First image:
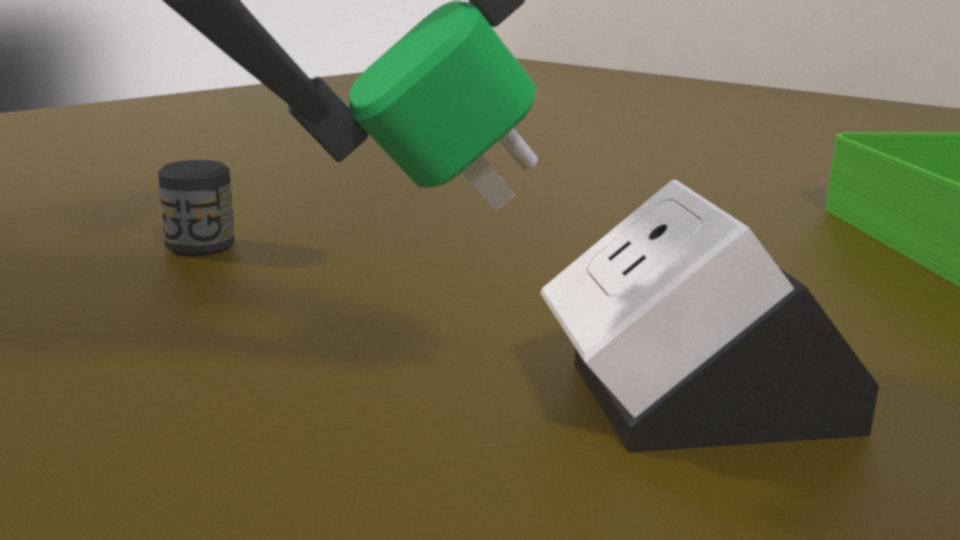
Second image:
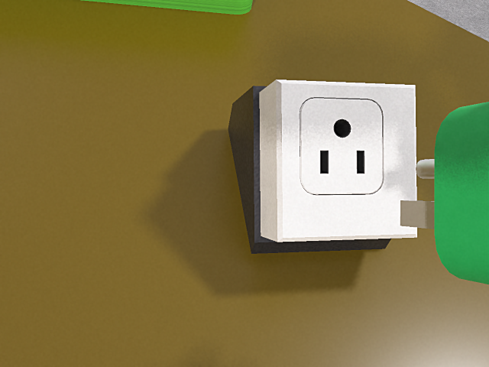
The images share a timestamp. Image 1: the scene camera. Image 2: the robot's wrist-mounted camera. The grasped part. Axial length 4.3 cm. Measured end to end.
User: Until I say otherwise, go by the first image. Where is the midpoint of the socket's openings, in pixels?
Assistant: (641, 245)
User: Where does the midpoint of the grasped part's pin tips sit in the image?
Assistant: (513, 179)
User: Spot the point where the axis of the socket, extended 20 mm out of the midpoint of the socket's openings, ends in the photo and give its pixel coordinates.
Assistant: (598, 193)
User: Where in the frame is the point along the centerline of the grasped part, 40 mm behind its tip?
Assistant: (415, 64)
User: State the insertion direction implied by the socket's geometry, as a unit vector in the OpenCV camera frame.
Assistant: [0.63, 0.69, 0.36]
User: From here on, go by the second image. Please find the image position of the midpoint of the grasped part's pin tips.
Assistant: (421, 192)
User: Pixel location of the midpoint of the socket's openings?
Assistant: (342, 146)
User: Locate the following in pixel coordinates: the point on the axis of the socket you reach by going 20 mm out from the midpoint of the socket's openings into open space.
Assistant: (370, 140)
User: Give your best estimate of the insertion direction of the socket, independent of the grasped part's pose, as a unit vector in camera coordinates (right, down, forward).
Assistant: [-0.22, 0.01, 0.98]
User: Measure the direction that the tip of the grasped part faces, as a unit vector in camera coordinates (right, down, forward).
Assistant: [-0.39, 0.01, 0.92]
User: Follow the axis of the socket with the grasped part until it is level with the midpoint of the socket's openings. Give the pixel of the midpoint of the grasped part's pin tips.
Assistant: (354, 192)
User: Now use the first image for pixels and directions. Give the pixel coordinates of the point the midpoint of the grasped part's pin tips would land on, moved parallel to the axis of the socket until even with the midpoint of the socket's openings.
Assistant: (603, 286)
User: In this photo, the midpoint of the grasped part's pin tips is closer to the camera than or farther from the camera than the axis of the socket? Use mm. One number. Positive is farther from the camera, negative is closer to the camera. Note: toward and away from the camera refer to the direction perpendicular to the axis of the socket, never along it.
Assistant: -4.7
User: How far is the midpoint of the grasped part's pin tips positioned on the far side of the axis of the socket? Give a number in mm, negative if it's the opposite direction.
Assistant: -4.7
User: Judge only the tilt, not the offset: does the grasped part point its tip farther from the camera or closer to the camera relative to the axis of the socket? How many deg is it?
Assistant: Farther, 10°
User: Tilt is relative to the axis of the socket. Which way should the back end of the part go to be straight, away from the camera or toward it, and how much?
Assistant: Away from the camera, 10 degrees.
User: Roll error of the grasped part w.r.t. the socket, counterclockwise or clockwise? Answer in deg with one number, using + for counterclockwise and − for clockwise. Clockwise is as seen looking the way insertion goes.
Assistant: -1
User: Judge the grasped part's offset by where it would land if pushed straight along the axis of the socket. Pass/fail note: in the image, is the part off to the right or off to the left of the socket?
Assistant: Off to the left
